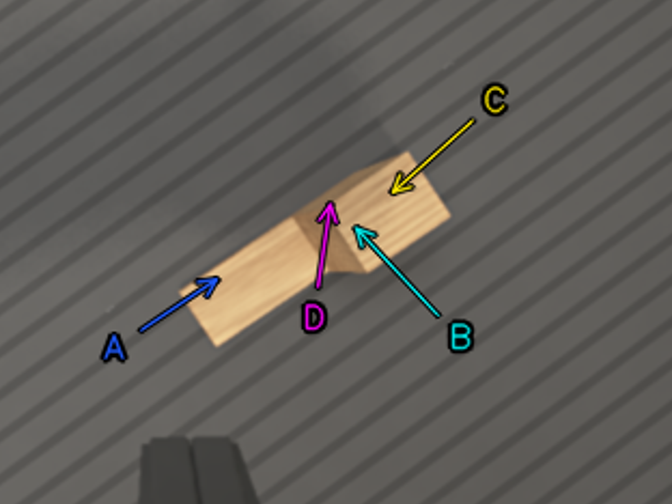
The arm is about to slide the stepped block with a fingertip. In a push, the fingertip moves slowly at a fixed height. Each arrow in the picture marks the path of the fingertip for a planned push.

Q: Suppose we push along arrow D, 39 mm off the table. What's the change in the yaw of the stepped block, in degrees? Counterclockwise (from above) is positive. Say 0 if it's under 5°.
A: -8
